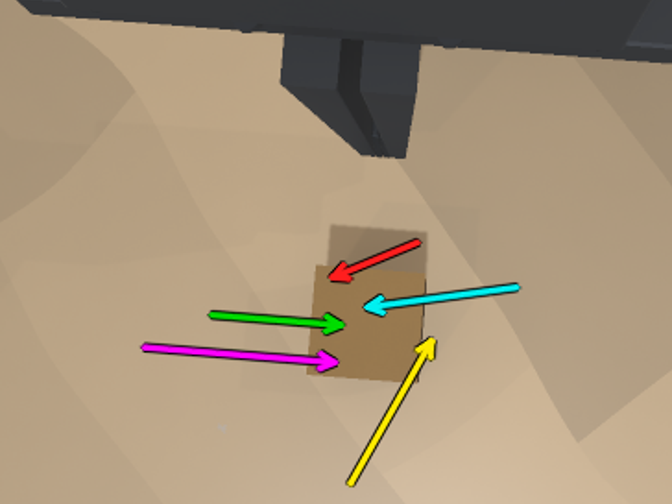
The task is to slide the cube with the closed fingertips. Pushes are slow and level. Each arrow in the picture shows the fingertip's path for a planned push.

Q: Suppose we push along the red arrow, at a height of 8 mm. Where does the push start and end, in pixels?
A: From [417, 242] to [332, 277]

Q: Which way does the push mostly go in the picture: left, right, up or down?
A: left

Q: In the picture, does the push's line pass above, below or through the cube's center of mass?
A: Above it

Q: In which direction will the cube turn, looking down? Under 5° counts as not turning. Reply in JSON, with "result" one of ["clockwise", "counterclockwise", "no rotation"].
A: {"result": "counterclockwise"}
